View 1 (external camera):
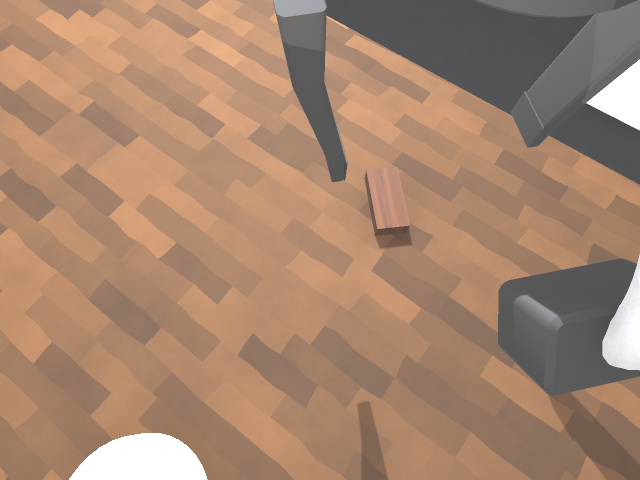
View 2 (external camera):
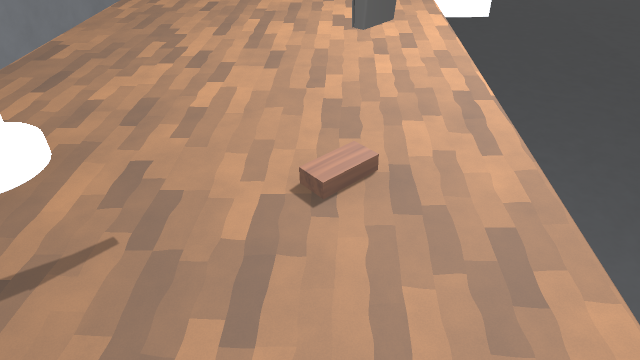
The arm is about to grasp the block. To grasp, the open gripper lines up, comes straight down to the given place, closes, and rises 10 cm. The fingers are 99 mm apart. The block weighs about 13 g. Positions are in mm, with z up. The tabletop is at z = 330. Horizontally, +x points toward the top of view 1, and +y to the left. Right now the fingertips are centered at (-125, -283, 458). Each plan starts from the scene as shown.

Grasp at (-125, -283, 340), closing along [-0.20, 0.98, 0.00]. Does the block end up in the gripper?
Yes.

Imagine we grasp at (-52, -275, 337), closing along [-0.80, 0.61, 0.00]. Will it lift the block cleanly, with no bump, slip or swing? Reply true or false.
false

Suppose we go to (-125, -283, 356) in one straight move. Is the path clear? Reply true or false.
true

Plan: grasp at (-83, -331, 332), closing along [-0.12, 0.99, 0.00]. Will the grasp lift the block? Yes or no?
No

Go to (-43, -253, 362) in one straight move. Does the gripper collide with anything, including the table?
No.

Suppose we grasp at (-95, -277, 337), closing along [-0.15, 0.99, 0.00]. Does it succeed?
Yes.

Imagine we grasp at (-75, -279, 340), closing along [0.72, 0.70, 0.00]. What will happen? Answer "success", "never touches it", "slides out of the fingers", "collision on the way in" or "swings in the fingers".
success

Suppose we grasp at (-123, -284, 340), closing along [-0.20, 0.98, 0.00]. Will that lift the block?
Yes.

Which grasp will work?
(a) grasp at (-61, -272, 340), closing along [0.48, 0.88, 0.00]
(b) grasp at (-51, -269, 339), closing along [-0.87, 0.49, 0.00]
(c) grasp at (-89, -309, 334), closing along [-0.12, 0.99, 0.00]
(c)
